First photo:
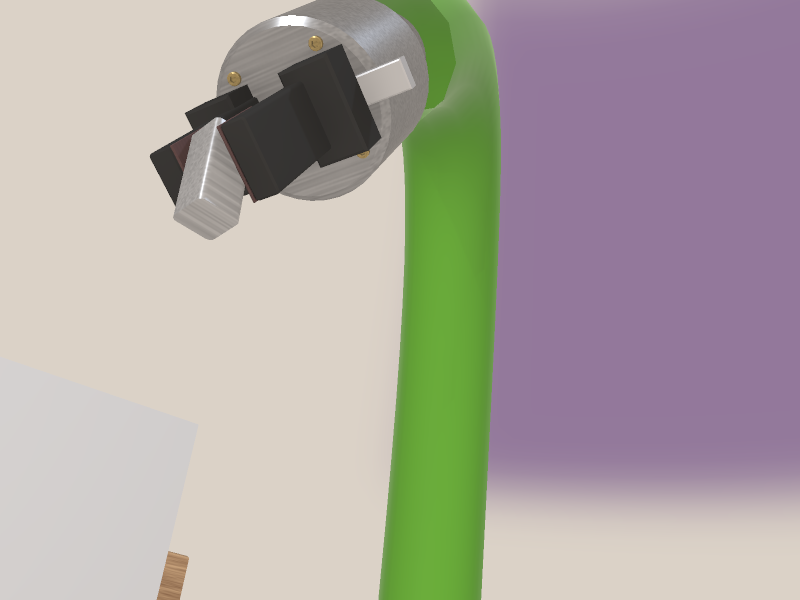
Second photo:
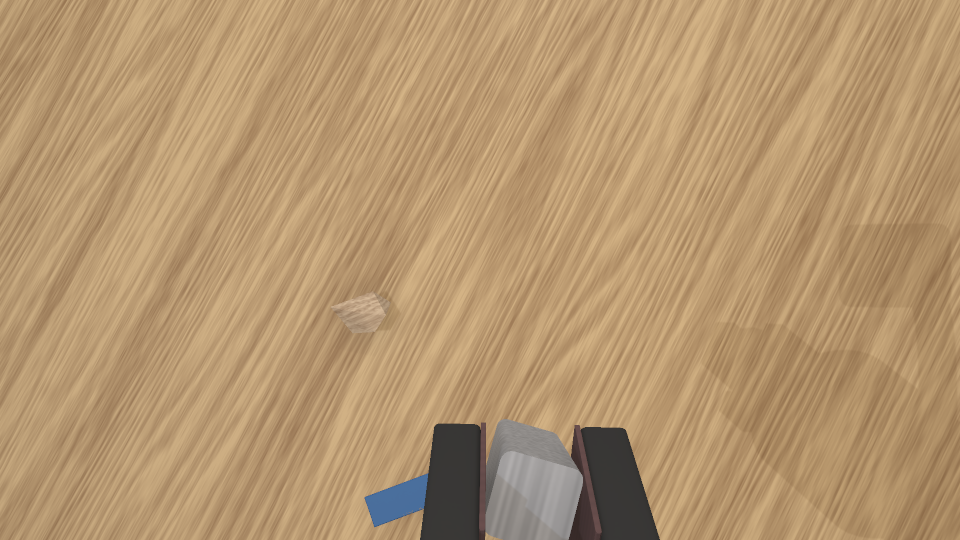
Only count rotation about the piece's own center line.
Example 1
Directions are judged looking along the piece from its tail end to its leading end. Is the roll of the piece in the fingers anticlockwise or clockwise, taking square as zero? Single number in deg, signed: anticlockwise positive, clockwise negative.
-14.2
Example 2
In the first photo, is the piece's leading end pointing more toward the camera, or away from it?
Toward
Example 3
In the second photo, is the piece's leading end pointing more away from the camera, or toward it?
Away
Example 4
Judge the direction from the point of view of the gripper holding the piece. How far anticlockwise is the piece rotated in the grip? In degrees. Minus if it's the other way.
-14.2
